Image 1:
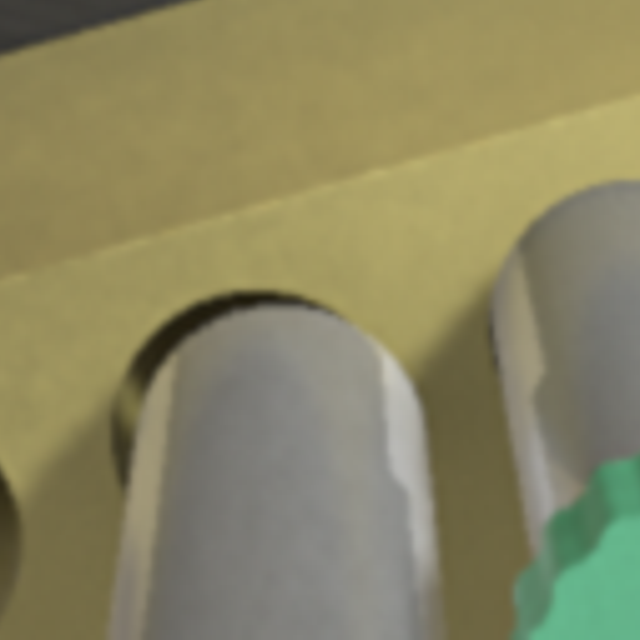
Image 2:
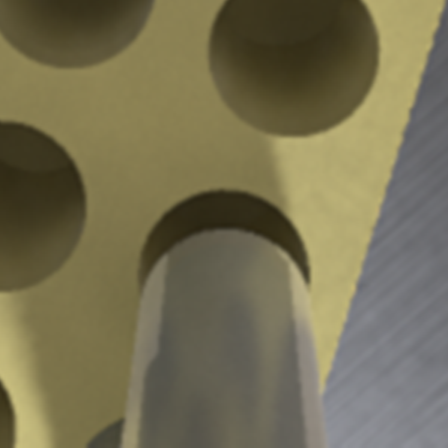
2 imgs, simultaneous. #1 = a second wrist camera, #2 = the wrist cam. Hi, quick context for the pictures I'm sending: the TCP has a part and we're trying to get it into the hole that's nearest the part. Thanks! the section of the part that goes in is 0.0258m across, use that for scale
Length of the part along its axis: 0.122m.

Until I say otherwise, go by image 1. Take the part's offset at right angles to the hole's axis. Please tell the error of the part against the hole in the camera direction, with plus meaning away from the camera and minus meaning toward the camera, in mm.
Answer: -2 mm
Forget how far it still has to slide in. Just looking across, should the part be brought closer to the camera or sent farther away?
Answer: farther away
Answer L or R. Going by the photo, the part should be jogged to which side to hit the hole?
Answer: L
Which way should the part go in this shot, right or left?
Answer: It should go left.
